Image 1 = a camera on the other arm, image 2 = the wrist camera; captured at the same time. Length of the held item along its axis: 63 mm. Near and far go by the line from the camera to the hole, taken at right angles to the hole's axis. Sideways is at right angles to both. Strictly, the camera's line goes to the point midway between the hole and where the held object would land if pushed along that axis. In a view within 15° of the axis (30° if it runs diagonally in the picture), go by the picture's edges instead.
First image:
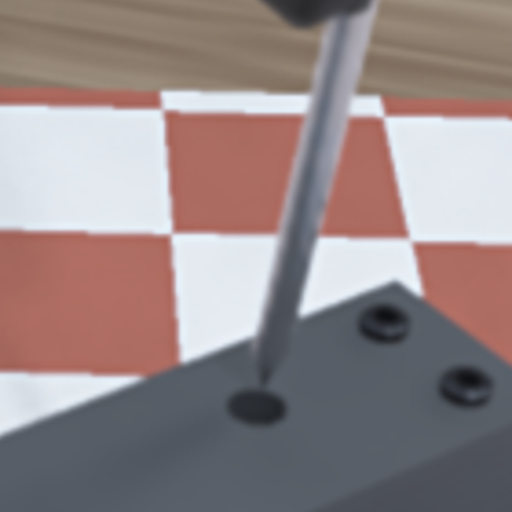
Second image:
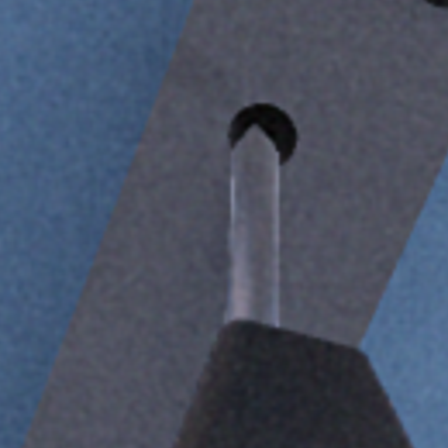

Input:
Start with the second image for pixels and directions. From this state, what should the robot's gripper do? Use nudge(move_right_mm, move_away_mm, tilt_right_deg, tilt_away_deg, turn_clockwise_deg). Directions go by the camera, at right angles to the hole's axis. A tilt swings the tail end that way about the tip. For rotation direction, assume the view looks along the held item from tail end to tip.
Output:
nudge(0.7, 0.9, -9, -3, 0)
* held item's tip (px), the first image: (262, 385)
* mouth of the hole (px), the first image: (256, 407)
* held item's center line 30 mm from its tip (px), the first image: (339, 61)
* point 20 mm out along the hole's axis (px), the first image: (289, 176)
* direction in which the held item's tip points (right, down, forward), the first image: [-0.05, 0.57, 0.82]
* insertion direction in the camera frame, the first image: [-0.02, 0.70, 0.71]
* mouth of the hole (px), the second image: (262, 136)
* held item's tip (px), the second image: (255, 126)
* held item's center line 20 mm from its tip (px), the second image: (252, 277)
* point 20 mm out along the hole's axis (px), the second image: (215, 249)
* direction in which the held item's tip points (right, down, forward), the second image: [0.01, -0.48, 0.88]
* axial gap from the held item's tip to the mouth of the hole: 1.3 mm
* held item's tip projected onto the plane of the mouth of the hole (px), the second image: (257, 120)
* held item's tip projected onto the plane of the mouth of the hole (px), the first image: (260, 398)
